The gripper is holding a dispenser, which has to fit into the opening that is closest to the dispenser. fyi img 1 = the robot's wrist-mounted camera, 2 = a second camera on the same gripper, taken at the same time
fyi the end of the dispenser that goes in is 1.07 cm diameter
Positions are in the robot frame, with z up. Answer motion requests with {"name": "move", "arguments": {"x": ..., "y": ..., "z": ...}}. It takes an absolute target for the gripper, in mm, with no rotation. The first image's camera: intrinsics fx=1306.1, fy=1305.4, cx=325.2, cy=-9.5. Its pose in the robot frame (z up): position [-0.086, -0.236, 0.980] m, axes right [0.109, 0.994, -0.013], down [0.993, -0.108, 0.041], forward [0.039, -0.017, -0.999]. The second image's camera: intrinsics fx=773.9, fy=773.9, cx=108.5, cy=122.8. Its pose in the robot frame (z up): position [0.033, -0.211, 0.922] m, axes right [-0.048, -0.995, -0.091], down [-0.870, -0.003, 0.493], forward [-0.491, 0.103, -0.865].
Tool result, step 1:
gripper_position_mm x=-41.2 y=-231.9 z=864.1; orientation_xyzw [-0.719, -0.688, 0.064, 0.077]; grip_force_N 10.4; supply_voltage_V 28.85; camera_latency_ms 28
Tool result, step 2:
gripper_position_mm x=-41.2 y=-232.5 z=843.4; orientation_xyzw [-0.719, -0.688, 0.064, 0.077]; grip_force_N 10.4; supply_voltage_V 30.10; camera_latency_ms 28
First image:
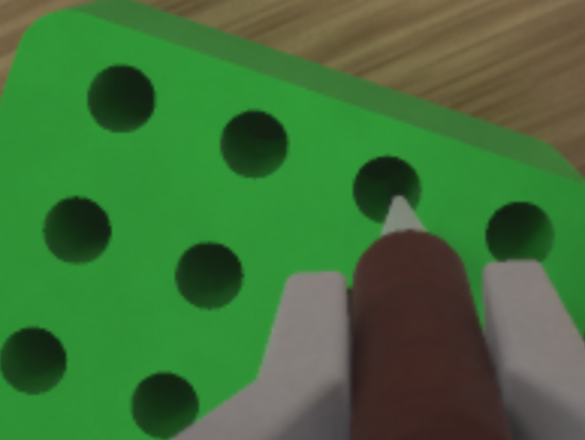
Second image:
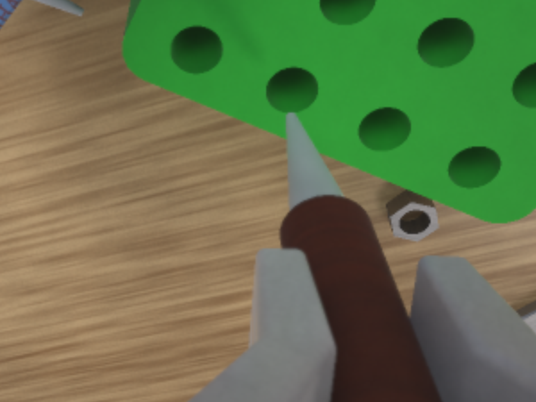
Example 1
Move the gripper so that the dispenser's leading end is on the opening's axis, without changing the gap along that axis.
{"name": "move", "arguments": {"x": -41.1, "y": -234.0, "z": 843.4}}
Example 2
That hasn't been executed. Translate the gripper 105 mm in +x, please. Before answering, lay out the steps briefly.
Now at x=-41.2 y=-232.5 z=843.4
Move by x=105.0 y=0.0 z=0.0
x: -41.2 + 105.0 = 63.8
y: -232.5 + 0.0 = -232.5
z: 843.4 + 0.0 = 843.4
Answer: {"name": "move", "arguments": {"x": 63.8, "y": -232.5, "z": 843.4}}
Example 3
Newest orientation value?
[-0.719, -0.688, 0.064, 0.077]
